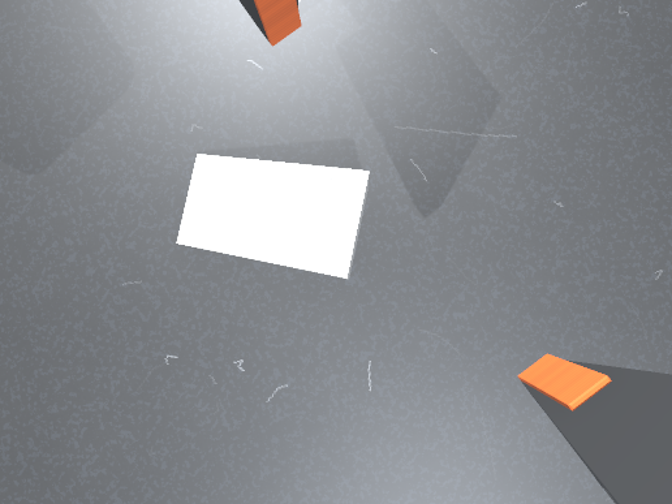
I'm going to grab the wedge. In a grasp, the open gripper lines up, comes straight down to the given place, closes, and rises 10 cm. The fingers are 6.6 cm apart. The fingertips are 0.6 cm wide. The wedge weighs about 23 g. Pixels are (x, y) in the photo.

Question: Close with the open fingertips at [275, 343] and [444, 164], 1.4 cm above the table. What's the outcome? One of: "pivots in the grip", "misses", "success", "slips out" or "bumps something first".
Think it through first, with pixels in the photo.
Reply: Way in: clear.
The fingers overlap it by 2.1 cm from their tips.
They meet a corner or a slope.
That's too steep for friction to hold.
Answer: slips out
